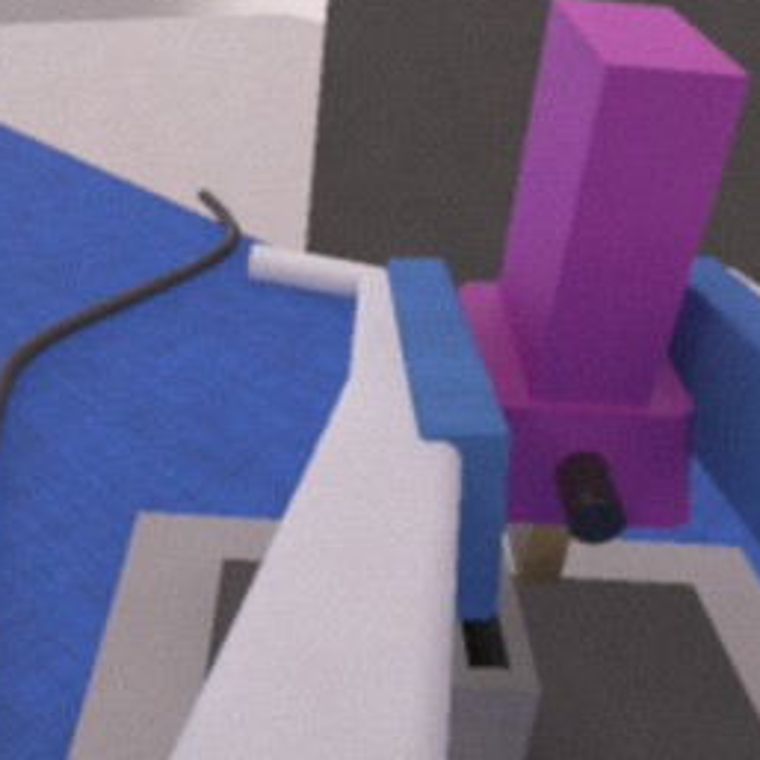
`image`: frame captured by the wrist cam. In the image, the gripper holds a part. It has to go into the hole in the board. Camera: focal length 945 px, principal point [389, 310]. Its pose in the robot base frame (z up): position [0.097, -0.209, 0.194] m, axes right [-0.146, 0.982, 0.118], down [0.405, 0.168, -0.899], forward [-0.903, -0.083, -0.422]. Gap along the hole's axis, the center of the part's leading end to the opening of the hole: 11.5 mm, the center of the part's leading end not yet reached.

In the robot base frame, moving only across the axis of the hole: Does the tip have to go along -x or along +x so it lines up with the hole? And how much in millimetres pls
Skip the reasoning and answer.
3.7 mm +x

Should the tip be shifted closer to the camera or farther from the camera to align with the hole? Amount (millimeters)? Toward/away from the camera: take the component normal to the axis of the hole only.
4.1 mm closer

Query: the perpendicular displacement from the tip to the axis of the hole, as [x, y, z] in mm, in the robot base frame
[3.7, -4.0, 0.0]

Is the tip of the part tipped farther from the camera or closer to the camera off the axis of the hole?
Farther

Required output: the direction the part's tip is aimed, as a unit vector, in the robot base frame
[-0.11, 0.00, -0.99]

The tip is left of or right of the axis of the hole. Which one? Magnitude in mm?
3.6 mm right

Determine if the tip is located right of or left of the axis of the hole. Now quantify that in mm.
3.6 mm right

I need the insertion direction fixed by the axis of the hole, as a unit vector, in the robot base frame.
[0.00, 0.00, -1.00]
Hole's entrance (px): [477, 607]
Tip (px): [523, 525]
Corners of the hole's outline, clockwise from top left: [448, 553], [485, 555], [511, 669], [467, 667]
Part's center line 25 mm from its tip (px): [560, 369]
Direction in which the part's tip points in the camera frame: [-0.10, 0.85, 0.52]
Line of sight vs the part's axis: 47°
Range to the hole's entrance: 13.1 cm
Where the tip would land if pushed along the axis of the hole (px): [508, 594]
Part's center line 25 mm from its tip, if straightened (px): [560, 356]
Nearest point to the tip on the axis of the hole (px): [491, 537]
